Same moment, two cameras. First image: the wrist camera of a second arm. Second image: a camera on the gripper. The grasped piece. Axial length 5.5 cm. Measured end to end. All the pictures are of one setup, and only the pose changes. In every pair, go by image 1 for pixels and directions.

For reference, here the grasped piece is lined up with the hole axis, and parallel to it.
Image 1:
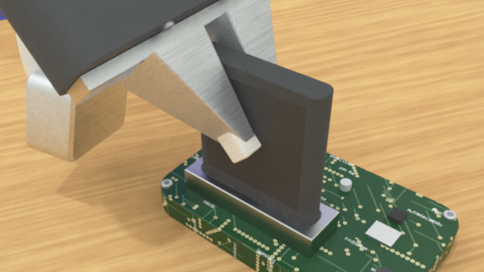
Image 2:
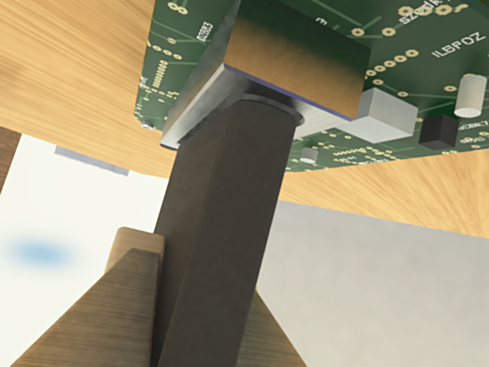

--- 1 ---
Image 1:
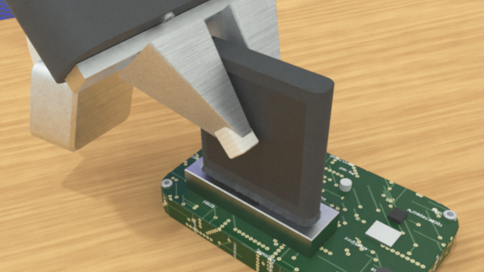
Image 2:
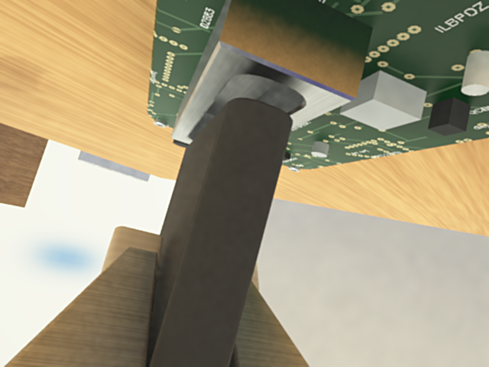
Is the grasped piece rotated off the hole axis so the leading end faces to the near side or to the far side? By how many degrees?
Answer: 0°
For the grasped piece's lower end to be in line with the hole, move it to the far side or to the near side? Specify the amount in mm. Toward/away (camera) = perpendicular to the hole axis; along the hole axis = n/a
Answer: Far side, 0.2 mm
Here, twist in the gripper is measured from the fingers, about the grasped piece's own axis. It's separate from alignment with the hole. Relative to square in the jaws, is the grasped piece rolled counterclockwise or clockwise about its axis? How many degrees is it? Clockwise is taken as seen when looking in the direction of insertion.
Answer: Counterclockwise, 3°

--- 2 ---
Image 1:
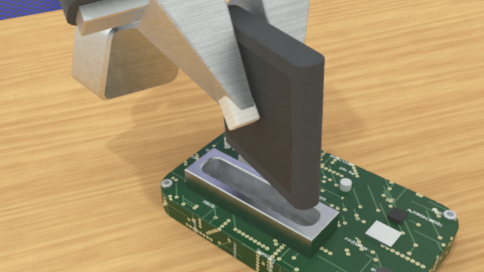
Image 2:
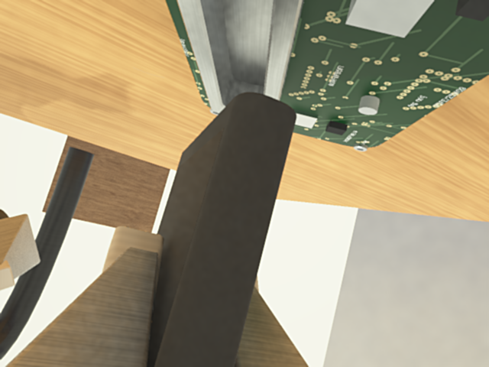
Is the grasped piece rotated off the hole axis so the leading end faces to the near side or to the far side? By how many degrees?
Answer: Near side, 2°
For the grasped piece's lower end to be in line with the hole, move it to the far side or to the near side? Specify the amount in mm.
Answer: Far side, 2.9 mm
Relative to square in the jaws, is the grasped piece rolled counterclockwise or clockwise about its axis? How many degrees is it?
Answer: Counterclockwise, 1°

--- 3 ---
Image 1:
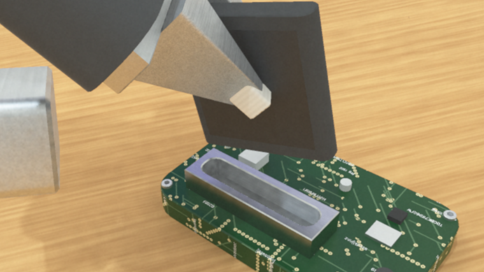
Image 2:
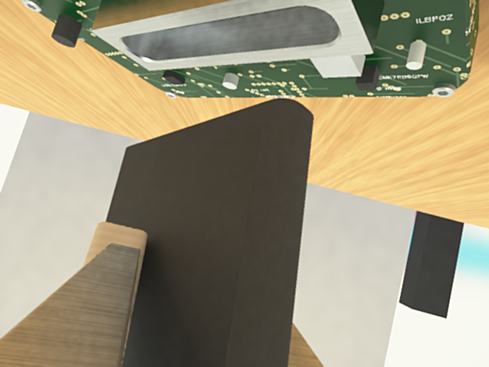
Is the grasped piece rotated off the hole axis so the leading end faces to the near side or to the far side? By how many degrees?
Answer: Near side, 2°
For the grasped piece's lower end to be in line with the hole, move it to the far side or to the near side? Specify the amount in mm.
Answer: Near side, 4.1 mm
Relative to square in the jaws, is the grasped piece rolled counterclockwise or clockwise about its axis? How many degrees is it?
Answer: Clockwise, 25°
